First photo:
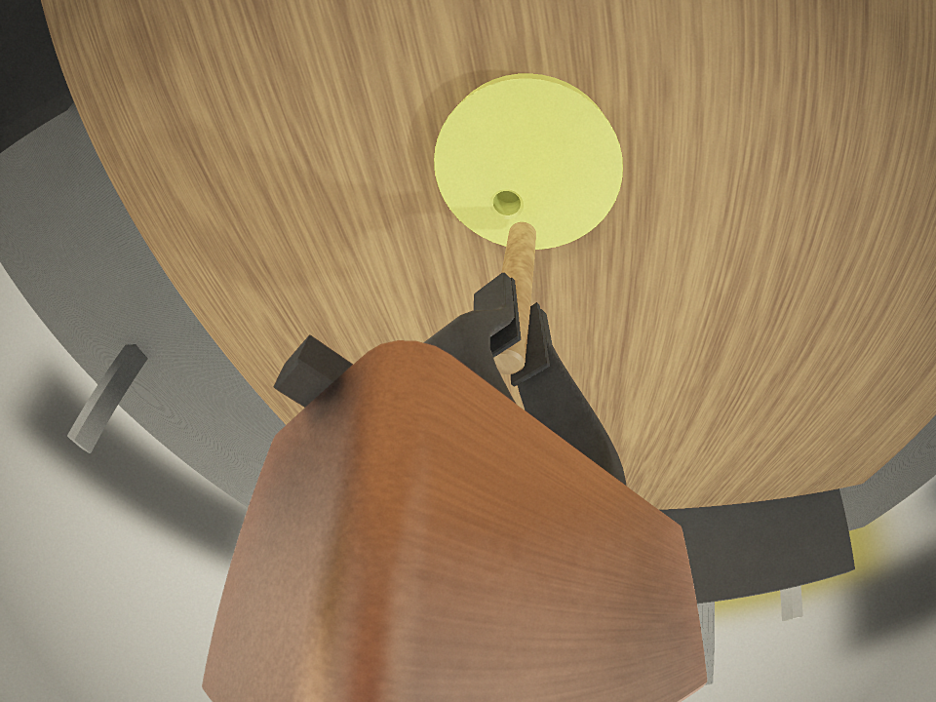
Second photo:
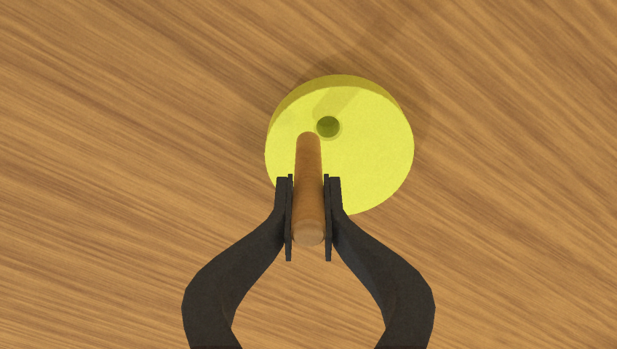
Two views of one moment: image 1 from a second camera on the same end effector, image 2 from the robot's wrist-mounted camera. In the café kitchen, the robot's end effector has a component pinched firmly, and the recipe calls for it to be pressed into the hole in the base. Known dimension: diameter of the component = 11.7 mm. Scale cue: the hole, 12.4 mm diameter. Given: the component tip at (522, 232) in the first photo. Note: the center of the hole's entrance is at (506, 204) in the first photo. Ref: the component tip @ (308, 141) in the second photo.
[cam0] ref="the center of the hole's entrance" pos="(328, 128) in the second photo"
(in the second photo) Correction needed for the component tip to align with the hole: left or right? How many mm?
right, 10.5 mm
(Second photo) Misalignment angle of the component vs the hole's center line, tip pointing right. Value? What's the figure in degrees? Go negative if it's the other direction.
1
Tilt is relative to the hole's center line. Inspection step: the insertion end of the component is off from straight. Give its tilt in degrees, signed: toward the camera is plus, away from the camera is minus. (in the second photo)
-2°
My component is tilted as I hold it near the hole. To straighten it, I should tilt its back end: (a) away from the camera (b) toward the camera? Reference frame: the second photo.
a
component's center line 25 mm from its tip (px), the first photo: (518, 267)
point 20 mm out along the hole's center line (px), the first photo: (502, 226)
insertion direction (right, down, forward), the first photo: [0.16, -0.74, 0.66]
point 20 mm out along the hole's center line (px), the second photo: (330, 146)
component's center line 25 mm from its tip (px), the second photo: (308, 166)
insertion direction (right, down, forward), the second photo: [-0.02, -0.53, 0.85]
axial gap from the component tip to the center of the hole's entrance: 12.2 mm
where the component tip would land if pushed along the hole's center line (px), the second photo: (307, 130)
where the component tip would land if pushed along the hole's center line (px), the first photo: (523, 219)
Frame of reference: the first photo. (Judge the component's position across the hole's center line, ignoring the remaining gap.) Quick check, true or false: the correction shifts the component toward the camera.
True
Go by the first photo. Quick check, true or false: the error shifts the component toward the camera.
False
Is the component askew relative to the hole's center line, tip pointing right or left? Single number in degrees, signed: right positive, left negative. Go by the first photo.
1
